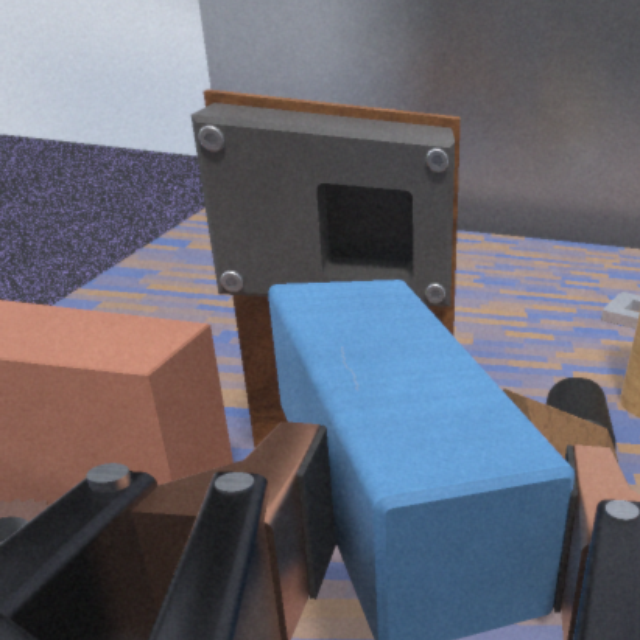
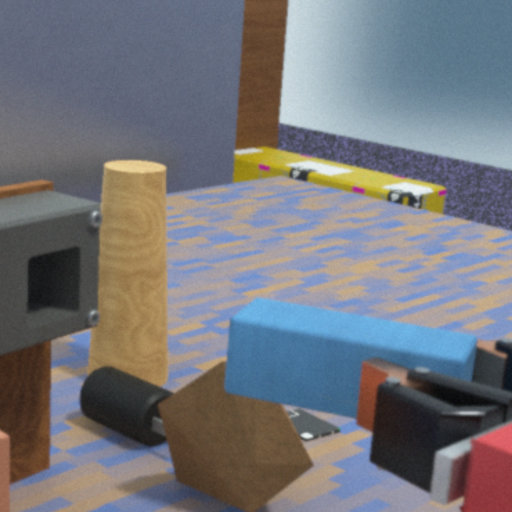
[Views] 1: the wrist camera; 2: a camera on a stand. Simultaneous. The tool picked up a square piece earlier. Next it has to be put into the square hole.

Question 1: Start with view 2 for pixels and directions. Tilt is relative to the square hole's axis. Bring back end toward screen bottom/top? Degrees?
Toward screen bottom, 6°

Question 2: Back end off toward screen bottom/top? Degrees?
Toward screen top, 6°

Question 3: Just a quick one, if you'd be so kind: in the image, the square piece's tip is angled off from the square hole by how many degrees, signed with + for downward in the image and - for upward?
+6°

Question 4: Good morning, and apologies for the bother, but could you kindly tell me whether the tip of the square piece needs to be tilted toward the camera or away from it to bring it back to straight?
Away

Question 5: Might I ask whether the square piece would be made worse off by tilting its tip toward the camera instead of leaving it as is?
Yes

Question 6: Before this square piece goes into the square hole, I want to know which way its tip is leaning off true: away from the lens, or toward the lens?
Toward the lens
